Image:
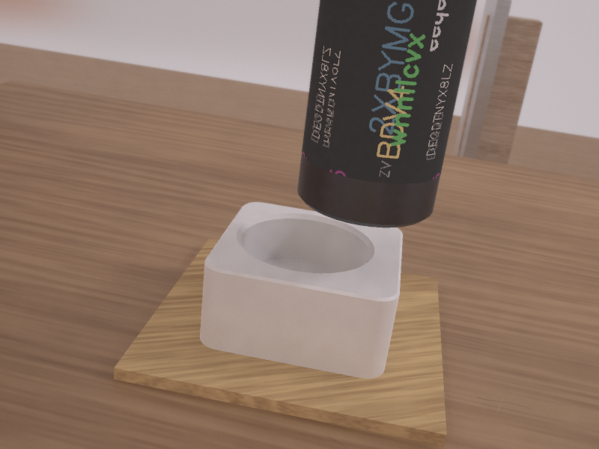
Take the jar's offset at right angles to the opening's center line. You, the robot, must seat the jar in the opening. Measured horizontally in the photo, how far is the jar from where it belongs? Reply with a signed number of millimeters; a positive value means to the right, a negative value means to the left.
+22.0 mm
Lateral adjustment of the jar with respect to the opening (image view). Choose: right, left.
Left
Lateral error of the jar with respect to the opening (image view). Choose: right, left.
Right
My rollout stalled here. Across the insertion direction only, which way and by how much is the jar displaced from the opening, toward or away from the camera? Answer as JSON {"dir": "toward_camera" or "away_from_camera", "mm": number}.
{"dir": "toward_camera", "mm": 12.9}
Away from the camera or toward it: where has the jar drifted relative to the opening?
Toward it
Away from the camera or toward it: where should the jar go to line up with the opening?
Away from it
